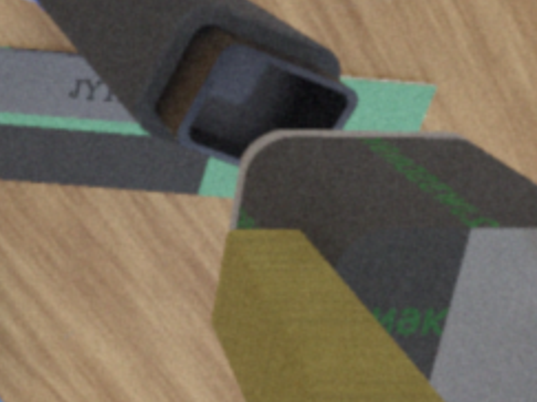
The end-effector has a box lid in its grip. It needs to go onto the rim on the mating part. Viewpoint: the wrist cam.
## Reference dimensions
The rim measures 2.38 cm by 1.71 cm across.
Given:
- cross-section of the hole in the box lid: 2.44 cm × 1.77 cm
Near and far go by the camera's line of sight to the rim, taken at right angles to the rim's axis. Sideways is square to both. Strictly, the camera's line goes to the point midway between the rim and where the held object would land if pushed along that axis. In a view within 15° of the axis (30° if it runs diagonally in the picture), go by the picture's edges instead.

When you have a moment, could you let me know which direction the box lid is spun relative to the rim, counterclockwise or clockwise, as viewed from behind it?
Counterclockwise
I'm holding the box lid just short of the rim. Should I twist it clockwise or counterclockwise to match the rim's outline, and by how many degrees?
Clockwise, 21 degrees.
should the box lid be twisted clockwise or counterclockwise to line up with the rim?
clockwise
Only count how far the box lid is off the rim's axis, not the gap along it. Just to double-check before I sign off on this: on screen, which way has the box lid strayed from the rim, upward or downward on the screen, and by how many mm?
Downward, 2.5 mm
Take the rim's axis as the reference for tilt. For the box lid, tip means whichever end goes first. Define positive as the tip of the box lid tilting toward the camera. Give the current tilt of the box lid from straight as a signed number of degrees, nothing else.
-4
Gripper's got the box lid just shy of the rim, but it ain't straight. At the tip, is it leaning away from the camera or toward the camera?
Away
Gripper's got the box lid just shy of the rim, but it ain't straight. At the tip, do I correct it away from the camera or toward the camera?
Toward
